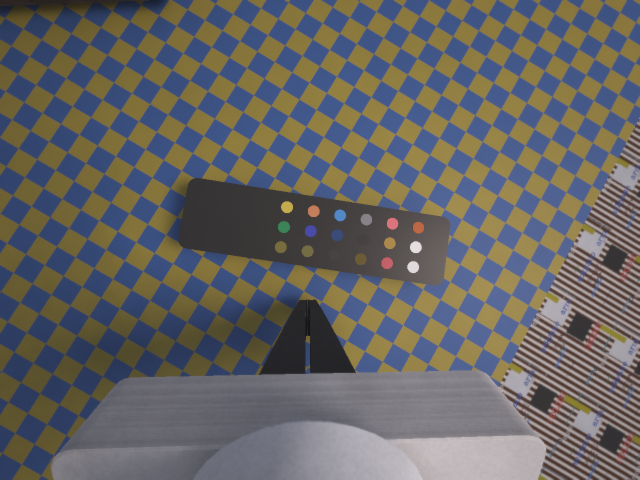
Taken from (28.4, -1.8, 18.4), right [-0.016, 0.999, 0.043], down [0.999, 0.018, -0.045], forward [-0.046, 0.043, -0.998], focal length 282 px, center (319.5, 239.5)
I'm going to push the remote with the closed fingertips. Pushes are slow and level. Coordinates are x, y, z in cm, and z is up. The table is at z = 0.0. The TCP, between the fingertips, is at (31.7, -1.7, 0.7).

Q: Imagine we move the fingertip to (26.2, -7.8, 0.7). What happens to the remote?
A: It slides, and turns clockwise by about 15° (seen from above).
